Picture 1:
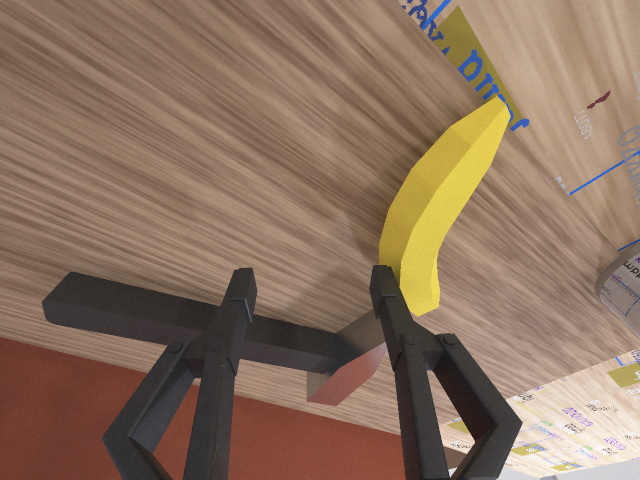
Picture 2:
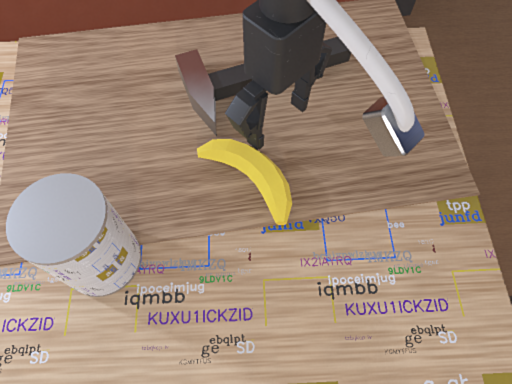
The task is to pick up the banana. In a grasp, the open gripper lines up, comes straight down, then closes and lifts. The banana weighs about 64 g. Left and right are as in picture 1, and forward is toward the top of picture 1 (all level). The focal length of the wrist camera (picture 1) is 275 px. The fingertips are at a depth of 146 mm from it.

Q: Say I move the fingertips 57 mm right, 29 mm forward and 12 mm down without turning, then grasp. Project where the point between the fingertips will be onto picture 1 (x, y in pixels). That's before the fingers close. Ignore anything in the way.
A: [425, 219]

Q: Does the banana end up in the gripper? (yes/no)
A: yes
